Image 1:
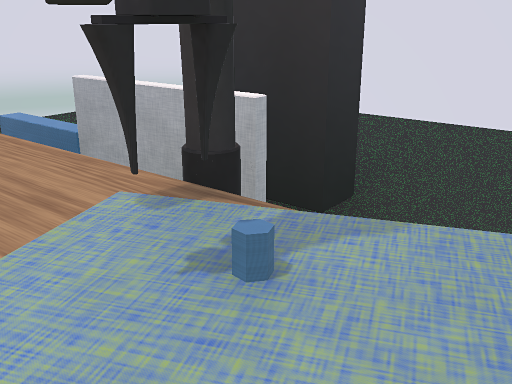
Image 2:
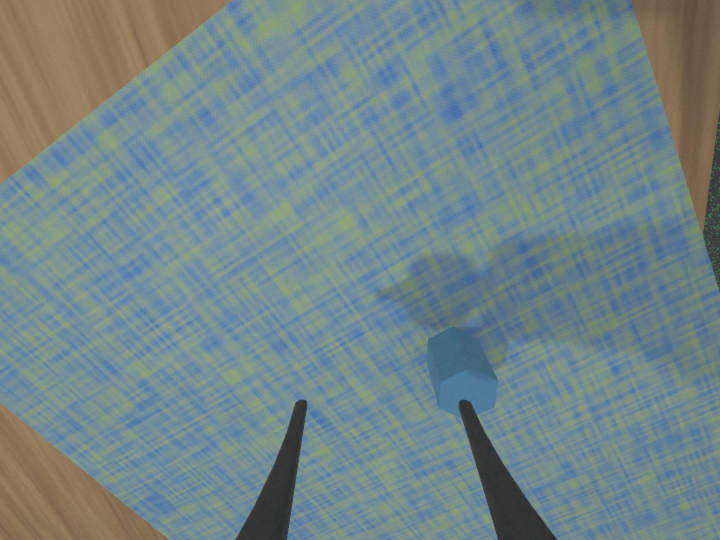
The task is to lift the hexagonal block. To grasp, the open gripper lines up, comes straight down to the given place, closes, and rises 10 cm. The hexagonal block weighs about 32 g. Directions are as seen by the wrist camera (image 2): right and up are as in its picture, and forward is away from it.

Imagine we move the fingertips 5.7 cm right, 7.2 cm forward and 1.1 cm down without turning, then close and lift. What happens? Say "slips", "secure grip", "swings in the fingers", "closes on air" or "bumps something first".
secure grip

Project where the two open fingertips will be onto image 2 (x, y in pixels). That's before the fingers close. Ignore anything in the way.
(423, 380) and (527, 381)

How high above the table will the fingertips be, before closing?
3.2 cm
